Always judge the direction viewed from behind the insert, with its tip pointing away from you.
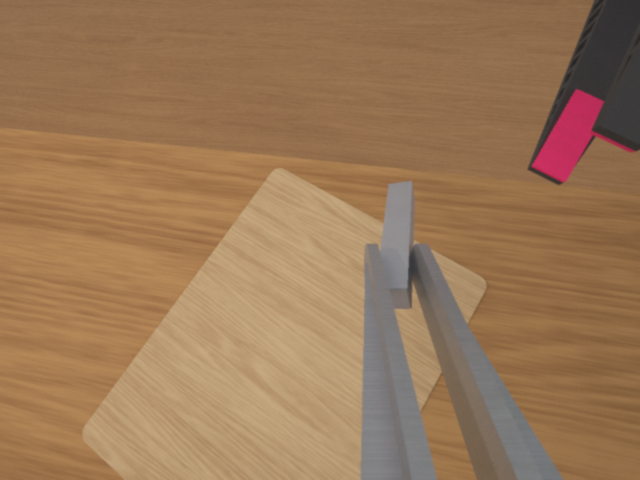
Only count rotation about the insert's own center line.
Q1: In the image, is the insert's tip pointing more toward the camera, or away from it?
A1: away
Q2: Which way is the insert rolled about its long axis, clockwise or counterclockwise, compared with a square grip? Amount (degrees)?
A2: counterclockwise, 17°
